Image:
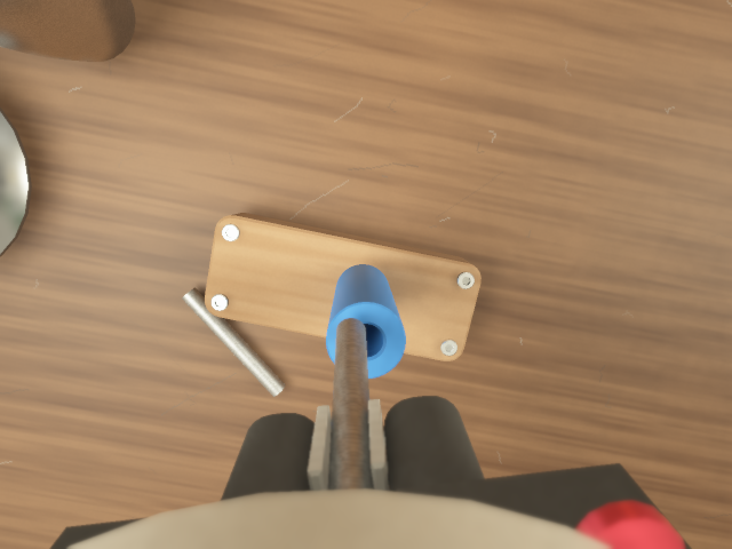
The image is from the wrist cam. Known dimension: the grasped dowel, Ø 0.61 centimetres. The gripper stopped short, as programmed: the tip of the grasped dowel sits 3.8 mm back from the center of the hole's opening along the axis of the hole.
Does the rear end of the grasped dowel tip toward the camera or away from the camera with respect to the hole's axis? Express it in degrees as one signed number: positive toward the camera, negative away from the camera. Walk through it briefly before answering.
If it were straight, the grasped dowel would be seen about 16° from end-on
It's seen about 29° from end-on
Its rear end leans 29 - 16 = 13° away from the camera, so its tip points toward the camera
Final answer: -13

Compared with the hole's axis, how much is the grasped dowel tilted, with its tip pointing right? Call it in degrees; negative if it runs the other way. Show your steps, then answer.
Tip at (351, 331)
30 mm back along its center line: (351, 426)
If it were straight, that would be at (349, 388)
The difference has a component of 1.2 px right
At about 6.65 px/mm, that's 1.2 / 6.65 = 0.2 mm
Its rear end leans asin(0.2 / 30) = 0° that way
Final answer: 0

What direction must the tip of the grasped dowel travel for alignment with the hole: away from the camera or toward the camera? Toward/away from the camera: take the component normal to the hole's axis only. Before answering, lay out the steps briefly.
Tip at (351, 331), hole at (365, 341)
Gap along the axis ≈ 3.8 mm
Pushed straight in, it lands at (351, 326)
Its miss has a component of 15.8 px toward the camera
Scale that way ≈ 4.44 px/mm
Offset = 15.8 / 4.44 = 3.6 mm
Final answer: away
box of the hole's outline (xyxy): [348, 324, 383, 358]
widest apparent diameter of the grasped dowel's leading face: 29 px
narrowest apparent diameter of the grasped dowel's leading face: 26 px
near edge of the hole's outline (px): (365, 324)
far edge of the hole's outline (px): (366, 358)
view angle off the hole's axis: 18°
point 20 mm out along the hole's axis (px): (368, 376)
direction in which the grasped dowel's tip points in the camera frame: [-0.01, -0.39, 0.92]
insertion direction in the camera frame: [0.00, -0.18, 0.98]
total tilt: 12°
